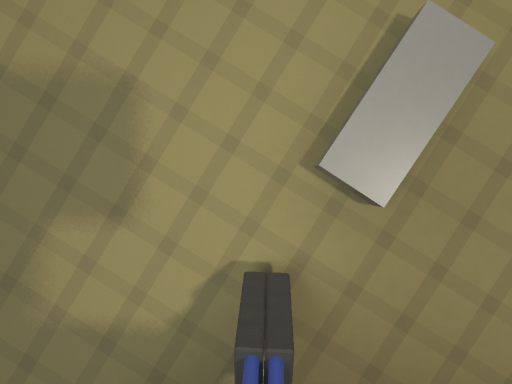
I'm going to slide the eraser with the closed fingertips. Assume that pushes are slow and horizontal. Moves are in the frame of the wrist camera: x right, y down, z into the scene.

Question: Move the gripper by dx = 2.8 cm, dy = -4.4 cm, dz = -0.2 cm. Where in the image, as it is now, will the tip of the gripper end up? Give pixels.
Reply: (366, 154)

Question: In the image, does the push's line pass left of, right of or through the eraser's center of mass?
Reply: Through it

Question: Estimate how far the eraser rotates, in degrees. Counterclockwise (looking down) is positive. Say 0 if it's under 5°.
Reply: 0

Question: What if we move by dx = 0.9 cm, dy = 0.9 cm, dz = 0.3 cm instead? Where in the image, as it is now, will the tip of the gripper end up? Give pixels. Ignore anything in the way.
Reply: (296, 336)

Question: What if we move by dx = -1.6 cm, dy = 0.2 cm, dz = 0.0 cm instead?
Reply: (210, 314)
